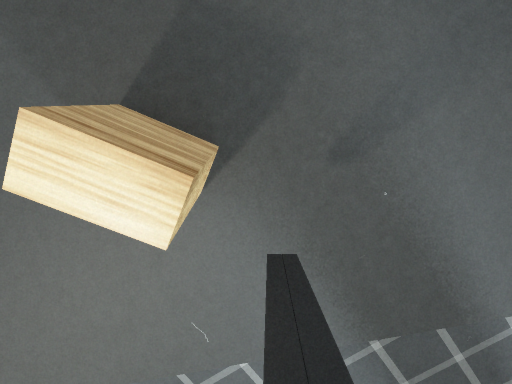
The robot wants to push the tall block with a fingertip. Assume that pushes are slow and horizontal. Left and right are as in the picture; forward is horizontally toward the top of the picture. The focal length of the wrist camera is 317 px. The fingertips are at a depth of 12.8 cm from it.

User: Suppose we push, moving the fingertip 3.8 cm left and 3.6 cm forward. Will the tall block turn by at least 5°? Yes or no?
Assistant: Yes

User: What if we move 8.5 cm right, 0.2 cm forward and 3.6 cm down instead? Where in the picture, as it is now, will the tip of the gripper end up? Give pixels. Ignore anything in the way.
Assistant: (443, 222)

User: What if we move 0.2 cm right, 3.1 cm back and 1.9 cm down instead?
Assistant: (280, 298)
